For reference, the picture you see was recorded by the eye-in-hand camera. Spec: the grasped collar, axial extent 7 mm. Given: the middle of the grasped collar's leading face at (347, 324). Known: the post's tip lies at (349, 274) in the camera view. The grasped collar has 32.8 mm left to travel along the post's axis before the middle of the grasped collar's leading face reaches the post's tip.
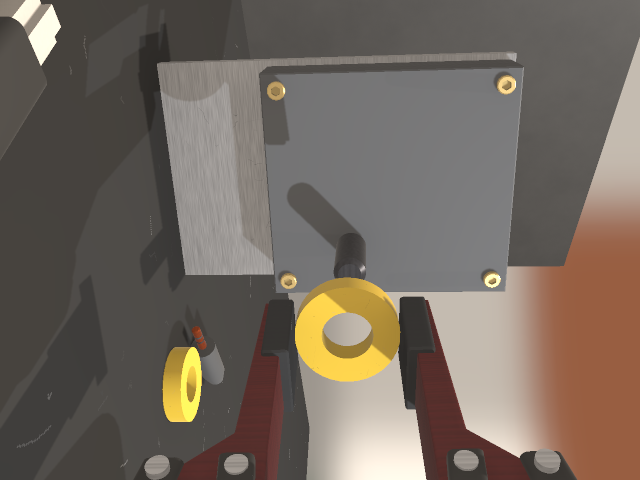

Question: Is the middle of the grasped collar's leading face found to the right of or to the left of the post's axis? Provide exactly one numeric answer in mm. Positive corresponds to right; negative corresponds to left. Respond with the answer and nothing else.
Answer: 0
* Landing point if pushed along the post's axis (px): (349, 273)
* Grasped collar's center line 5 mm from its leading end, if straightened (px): (346, 333)
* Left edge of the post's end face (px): (338, 273)
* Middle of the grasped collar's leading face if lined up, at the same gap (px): (346, 325)

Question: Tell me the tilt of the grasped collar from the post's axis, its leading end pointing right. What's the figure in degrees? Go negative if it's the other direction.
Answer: -2
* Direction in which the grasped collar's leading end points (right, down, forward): [0.02, -0.34, 0.94]
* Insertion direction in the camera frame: [0.05, -0.39, 0.92]
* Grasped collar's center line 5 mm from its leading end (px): (347, 332)

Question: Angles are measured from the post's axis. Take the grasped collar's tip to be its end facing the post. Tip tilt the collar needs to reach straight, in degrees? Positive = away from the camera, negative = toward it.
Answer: -3°

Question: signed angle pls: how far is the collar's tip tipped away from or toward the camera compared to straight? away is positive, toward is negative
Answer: +3°
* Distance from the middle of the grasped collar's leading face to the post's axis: 0 mm
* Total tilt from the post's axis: 3°
